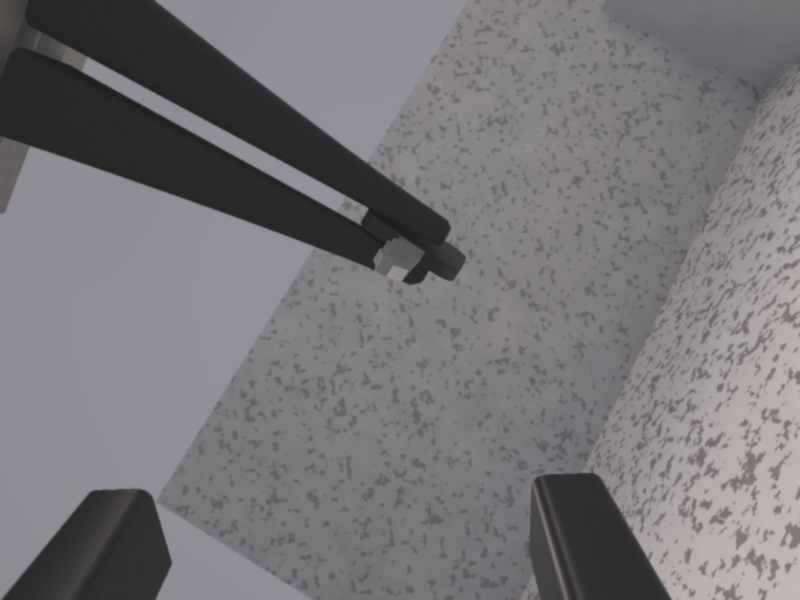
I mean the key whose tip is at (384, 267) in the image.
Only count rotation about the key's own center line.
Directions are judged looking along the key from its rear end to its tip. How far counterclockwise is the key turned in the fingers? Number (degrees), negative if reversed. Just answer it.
4

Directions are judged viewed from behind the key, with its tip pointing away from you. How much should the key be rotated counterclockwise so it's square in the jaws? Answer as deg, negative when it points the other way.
-4

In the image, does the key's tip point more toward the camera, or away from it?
Toward

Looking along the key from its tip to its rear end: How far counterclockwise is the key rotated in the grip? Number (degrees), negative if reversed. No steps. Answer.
-4
